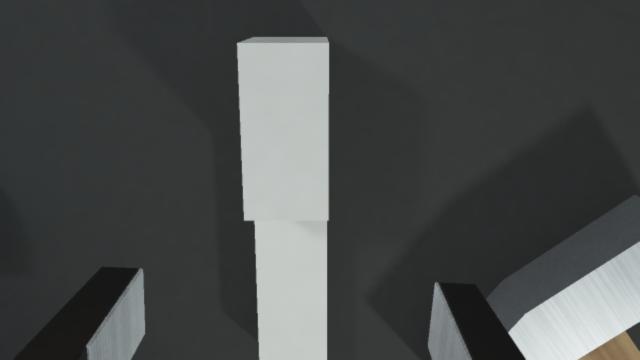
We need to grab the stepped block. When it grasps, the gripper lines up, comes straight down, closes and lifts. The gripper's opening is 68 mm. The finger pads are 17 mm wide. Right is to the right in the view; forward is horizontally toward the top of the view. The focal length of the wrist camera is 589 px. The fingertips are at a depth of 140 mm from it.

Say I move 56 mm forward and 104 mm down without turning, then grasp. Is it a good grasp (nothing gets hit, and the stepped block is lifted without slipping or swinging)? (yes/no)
yes

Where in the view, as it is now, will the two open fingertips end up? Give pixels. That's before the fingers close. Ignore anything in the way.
[210, 39] and [388, 49]

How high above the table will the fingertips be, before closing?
16 mm

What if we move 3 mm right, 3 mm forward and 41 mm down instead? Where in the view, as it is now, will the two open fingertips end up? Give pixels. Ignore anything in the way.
[190, 228] and [415, 239]

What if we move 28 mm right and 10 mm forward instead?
[261, 263] and [552, 276]

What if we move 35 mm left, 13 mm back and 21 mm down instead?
[43, 306] and [290, 318]

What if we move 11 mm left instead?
[98, 301] and [385, 314]
